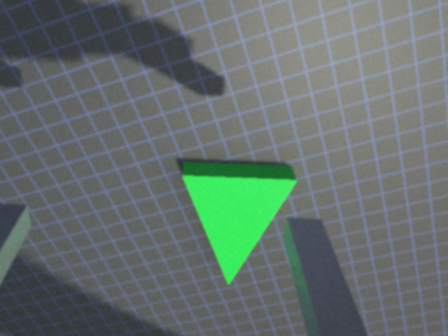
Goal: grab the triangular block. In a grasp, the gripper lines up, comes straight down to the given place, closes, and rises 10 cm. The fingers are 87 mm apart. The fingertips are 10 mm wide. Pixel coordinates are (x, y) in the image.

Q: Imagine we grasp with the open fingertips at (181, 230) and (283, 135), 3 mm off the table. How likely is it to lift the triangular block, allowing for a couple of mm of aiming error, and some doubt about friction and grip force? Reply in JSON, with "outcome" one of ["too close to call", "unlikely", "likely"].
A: {"outcome": "too close to call"}
